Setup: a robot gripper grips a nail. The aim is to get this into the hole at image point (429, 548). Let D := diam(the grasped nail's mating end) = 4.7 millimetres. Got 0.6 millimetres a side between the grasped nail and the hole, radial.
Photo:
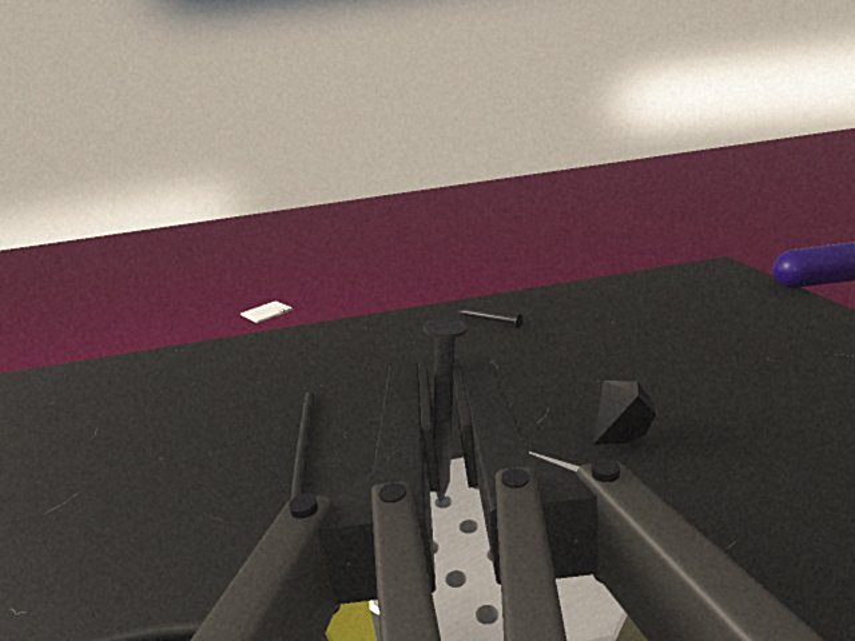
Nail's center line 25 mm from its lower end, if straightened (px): (429, 424)
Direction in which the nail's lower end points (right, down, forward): [-0.01, 0.93, 0.36]
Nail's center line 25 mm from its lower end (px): (442, 423)
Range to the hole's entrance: 18.1 cm

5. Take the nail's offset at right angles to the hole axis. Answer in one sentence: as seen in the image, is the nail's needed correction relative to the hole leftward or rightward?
Its needed correction is leftward.

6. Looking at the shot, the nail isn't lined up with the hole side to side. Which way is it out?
Right
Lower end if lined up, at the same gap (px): (420, 493)
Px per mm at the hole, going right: 3.4
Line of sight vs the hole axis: 46 degrees

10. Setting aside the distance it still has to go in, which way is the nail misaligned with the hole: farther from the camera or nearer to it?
Nearer

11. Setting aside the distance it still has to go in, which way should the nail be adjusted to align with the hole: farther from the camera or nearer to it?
Farther
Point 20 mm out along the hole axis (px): (420, 493)

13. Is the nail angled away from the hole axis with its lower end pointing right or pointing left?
Left

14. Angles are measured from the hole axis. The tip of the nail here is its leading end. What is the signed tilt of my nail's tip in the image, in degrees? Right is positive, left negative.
-8°
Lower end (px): (440, 502)
